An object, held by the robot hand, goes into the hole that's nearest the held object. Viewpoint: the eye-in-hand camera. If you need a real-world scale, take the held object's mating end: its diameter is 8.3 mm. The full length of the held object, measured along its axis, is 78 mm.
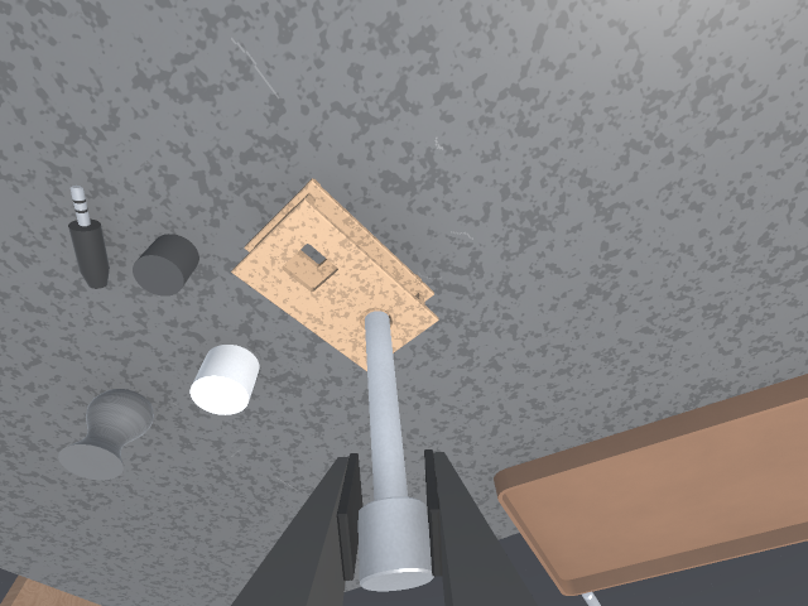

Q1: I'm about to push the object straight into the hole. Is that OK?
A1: No. Swing the object's rear end 4 degrees to the left and 10 degrees toward the viewer, pivoting on its tip. Shift the object 3.4 mm away from the viewer. Then slide it straight in.
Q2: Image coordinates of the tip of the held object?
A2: (376, 317)
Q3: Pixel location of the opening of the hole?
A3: (375, 321)
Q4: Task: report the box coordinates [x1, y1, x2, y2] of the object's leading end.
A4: [368, 310, 385, 322]
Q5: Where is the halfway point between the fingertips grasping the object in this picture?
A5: (393, 478)
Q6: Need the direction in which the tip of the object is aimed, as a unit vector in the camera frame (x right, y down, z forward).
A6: [-0.10, -0.71, 0.70]
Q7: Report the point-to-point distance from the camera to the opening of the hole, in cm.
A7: 15.2 cm
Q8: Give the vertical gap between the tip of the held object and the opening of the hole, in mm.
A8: 1.7 mm
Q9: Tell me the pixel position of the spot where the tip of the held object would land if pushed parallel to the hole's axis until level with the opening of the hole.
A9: (376, 313)
